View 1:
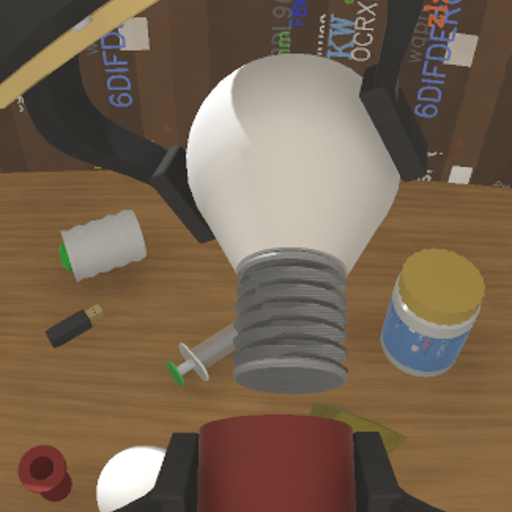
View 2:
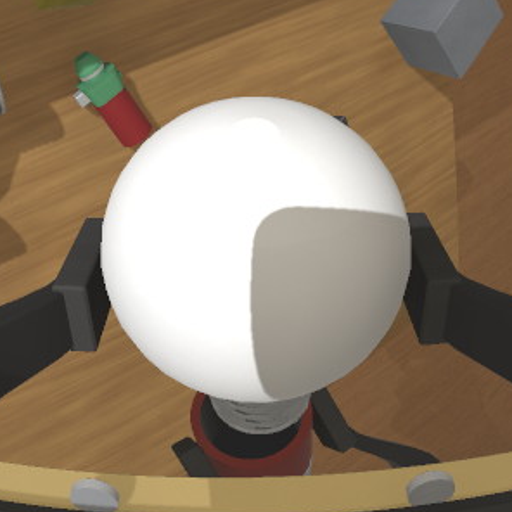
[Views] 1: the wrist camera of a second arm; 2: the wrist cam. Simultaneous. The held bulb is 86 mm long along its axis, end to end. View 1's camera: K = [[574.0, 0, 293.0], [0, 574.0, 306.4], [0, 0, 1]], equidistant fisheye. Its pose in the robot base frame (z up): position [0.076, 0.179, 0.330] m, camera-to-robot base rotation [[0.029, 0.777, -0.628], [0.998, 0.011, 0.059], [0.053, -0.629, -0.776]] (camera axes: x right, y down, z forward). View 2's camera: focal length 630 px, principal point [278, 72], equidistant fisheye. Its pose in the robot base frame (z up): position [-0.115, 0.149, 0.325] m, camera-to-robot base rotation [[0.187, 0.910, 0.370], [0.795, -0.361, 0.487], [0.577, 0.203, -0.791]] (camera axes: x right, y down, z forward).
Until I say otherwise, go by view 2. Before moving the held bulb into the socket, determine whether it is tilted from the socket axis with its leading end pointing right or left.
Left
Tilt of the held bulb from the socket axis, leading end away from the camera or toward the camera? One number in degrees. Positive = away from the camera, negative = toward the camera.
+1
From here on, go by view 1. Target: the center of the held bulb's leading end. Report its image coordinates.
[289, 381]
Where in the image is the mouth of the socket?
[275, 432]
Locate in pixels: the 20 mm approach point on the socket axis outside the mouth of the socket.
[275, 344]
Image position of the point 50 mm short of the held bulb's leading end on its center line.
[293, 187]
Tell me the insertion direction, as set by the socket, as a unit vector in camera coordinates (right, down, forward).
[0.01, 0.91, -0.41]
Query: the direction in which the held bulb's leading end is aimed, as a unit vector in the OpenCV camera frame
[-0.02, 0.93, -0.38]
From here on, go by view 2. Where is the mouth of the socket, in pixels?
[250, 413]
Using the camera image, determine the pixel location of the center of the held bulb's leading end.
[259, 391]
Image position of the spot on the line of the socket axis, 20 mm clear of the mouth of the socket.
[245, 379]
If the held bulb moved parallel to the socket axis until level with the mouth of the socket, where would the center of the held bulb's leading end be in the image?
[262, 409]
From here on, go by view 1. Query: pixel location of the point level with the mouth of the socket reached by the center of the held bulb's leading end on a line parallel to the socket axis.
[290, 431]
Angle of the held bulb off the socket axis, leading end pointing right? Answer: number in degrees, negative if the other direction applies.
-2
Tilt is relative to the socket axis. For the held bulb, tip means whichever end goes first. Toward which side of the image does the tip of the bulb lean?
Left
